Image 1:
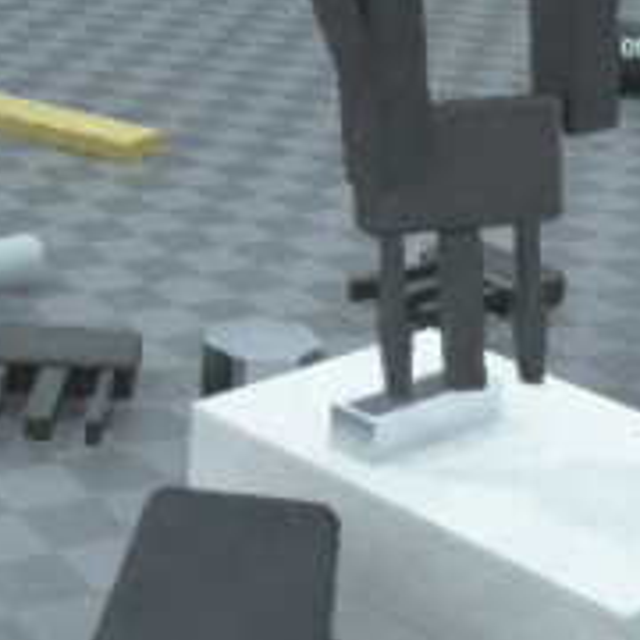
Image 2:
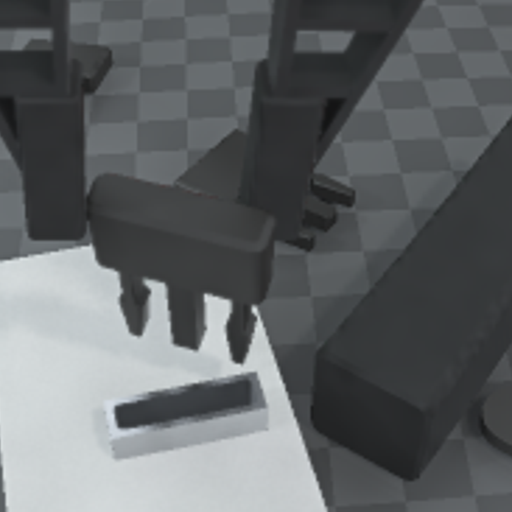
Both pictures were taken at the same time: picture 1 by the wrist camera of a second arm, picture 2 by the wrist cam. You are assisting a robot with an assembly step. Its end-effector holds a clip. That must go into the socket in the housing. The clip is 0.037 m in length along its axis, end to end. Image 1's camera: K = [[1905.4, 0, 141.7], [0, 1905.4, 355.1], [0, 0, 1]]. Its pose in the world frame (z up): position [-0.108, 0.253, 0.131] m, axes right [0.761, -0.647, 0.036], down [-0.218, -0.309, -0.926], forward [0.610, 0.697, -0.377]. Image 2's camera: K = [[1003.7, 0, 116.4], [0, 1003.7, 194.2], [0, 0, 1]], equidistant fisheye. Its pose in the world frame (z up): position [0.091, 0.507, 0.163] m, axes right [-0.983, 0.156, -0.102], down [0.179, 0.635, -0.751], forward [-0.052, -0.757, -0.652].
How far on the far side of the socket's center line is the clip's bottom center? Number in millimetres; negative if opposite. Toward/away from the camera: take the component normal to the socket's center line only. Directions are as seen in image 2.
10.4
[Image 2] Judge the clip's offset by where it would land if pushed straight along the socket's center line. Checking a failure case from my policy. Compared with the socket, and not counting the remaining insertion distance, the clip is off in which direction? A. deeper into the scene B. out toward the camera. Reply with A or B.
A
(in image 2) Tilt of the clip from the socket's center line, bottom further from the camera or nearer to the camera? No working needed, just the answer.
further
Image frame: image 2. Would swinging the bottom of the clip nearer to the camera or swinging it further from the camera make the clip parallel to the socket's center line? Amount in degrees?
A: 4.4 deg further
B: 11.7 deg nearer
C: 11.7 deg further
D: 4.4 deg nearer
B
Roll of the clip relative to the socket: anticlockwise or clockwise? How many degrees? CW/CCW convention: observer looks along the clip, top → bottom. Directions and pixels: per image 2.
31.0 deg clockwise
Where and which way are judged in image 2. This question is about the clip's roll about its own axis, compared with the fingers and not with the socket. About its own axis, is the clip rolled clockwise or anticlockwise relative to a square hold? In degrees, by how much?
20.7 deg clockwise
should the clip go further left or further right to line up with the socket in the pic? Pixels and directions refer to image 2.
further left
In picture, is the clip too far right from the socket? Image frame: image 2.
Yes
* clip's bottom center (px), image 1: [464, 389]
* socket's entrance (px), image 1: [419, 390]
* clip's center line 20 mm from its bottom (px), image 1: [459, 237]
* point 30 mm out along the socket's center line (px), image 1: [440, 178]
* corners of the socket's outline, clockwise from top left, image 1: [344, 404], [461, 365], [491, 377], [374, 417]
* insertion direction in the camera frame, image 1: [-0.04, 0.93, 0.38]
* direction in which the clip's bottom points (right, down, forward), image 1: [0.07, 0.98, 0.21]
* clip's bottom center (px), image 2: [189, 338]
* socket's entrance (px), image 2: [185, 404]
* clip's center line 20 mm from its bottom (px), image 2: [184, 274]
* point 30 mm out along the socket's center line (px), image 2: [174, 278]
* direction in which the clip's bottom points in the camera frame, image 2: [0.10, 0.60, 0.79]
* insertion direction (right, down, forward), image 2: [0.10, 0.75, 0.65]
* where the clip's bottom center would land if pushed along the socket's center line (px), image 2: [191, 355]
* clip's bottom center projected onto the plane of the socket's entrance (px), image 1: [461, 420]
